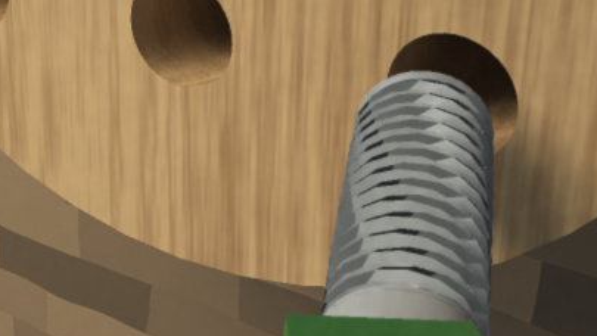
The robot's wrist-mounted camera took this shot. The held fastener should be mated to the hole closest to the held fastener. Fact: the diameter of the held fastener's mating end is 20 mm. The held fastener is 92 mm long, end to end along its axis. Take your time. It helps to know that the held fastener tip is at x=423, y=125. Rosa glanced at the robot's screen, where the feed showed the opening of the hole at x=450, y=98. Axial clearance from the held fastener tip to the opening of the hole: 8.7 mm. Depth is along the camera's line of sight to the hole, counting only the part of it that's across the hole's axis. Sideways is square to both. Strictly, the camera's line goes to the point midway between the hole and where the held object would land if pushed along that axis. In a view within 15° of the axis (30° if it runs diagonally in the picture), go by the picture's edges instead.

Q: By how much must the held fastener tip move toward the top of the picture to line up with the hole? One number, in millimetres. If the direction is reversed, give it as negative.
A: 0.1

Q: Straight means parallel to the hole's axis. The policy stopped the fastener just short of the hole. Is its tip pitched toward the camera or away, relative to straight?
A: Its tip is pitched away from the camera.

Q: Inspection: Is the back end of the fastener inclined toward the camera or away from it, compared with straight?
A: The back end is inclined 5° toward the camera.

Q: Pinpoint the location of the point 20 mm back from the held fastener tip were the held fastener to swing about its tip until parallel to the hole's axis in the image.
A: x=363, y=182

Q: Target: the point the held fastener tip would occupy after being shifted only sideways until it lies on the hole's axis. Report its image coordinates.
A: x=427, y=120

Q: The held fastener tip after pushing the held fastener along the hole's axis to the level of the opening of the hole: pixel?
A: x=446, y=103

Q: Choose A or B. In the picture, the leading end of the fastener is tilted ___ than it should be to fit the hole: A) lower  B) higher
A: B

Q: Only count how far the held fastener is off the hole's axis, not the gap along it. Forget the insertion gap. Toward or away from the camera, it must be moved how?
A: Toward the camera

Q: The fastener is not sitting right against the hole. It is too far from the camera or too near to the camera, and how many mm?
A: Too far from the camera, by 1.0 mm.

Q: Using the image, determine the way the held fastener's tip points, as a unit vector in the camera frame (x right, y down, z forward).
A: [0.22, -0.51, 0.83]

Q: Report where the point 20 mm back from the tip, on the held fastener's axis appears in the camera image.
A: x=415, y=213

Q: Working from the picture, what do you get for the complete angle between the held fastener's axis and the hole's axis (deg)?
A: 22
